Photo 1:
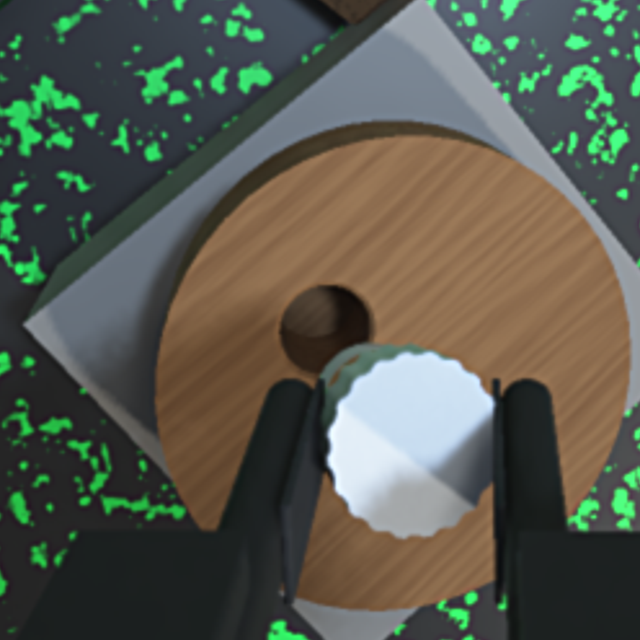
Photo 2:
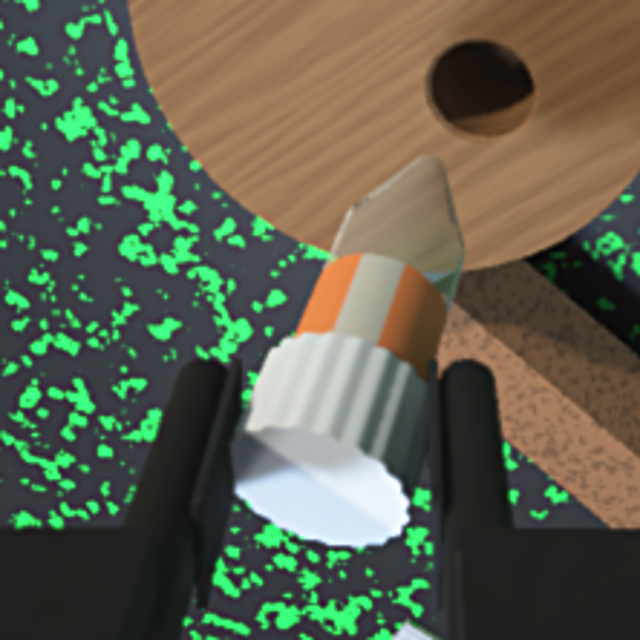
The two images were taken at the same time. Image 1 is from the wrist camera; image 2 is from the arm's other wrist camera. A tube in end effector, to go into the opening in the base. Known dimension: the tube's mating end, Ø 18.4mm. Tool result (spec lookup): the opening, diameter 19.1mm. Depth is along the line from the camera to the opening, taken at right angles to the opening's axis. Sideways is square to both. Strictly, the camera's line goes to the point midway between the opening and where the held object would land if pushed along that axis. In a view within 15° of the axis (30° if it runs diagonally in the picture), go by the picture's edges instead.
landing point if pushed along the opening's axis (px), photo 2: (467, 86)
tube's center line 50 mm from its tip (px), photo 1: (406, 434)
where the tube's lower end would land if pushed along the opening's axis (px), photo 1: (337, 333)
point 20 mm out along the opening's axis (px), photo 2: (459, 142)
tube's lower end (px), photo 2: (430, 166)
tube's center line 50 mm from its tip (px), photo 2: (333, 436)
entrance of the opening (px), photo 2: (481, 91)
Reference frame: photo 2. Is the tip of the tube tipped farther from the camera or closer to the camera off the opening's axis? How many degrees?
closer, 13°
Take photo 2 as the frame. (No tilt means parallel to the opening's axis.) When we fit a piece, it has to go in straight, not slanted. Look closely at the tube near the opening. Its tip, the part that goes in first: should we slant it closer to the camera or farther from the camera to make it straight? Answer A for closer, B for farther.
B
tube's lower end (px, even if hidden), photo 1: (355, 387)
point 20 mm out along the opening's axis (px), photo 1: (335, 364)
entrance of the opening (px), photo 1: (325, 330)
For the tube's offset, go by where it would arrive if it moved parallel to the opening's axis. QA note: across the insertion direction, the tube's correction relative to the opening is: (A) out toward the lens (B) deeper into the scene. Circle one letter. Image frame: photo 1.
A
